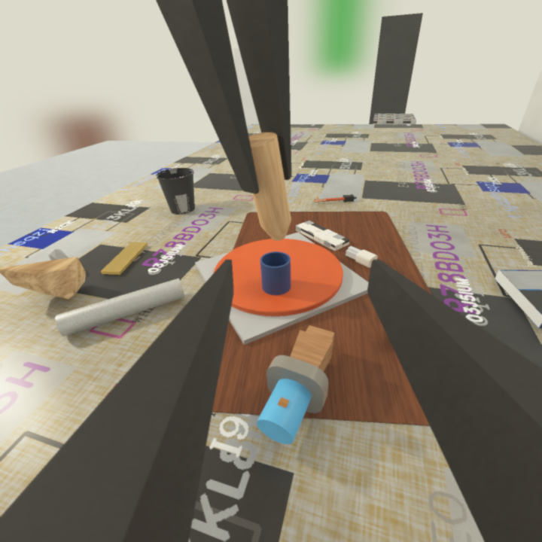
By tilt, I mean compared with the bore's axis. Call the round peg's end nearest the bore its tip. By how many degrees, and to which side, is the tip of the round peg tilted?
8° to the right

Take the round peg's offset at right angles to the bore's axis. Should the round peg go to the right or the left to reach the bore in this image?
The left

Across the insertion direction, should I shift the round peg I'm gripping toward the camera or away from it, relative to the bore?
I should shift it away from the camera.

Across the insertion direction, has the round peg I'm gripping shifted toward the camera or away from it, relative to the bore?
It has shifted toward the camera.

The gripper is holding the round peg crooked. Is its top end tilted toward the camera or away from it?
toward

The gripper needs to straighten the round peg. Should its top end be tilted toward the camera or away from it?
away
